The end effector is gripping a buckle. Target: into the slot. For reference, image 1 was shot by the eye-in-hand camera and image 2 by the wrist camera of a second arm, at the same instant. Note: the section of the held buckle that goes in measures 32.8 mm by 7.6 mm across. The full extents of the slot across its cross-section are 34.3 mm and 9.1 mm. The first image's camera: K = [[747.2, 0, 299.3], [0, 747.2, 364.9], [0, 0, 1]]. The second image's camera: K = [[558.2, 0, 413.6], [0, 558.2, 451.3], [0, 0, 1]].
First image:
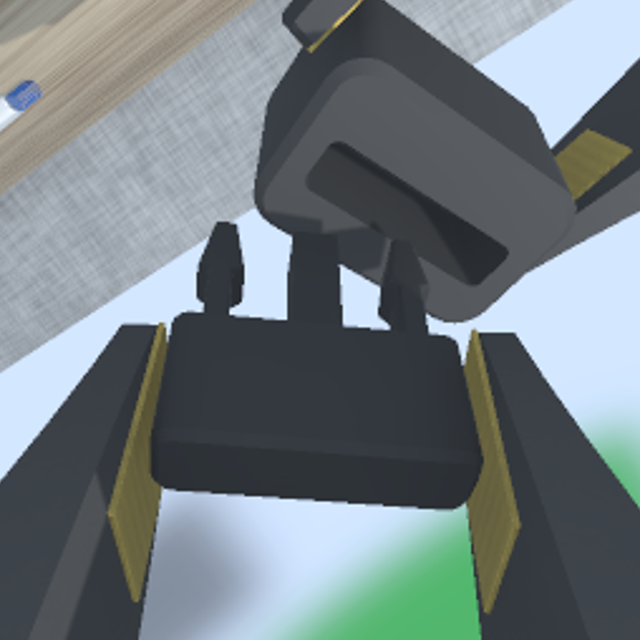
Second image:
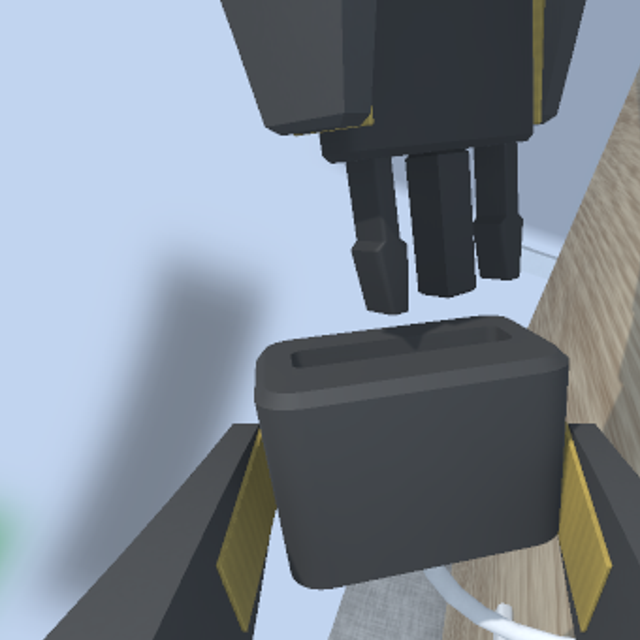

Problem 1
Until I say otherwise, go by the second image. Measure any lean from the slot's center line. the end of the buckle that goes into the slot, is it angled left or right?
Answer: right
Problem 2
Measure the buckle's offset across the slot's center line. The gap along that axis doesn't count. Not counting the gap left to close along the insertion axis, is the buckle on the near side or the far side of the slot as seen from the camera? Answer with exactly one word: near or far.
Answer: far
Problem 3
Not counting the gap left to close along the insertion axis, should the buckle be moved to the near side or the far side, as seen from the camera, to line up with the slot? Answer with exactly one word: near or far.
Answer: near
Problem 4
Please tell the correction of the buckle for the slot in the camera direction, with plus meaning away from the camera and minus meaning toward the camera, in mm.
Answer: -12.9 mm
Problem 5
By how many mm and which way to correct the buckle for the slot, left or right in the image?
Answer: 7.9 mm left
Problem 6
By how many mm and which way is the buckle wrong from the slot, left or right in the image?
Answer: 7.9 mm right
